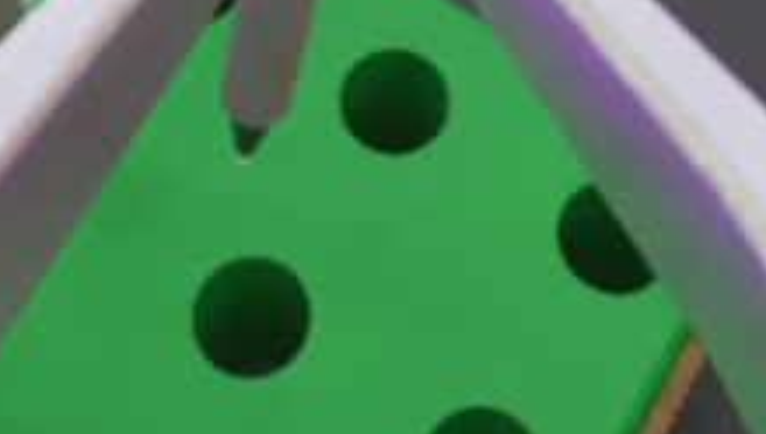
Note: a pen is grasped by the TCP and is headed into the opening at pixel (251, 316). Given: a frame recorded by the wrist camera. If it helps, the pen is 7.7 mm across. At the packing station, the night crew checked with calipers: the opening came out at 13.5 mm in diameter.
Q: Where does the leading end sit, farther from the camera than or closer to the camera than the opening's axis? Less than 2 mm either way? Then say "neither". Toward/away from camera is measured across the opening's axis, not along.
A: Farther
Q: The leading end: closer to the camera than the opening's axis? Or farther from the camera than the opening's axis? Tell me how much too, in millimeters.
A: 11.9 mm farther
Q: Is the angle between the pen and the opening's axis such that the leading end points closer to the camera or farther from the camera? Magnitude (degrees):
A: 3° closer
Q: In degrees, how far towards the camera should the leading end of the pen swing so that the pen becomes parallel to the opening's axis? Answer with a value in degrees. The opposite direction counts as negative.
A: -3
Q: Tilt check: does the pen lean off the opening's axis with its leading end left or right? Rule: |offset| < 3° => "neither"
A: Left
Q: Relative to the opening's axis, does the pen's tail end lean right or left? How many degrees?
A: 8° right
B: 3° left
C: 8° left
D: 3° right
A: A
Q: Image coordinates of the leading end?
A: (241, 164)
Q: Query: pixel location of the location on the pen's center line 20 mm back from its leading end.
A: (259, 79)
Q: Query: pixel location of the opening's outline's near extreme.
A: (259, 378)
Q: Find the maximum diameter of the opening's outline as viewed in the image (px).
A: 124
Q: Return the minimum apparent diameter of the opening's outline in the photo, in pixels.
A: 118
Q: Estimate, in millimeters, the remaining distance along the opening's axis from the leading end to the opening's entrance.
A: 14.7 mm
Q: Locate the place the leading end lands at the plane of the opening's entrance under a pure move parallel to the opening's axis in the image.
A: (247, 211)
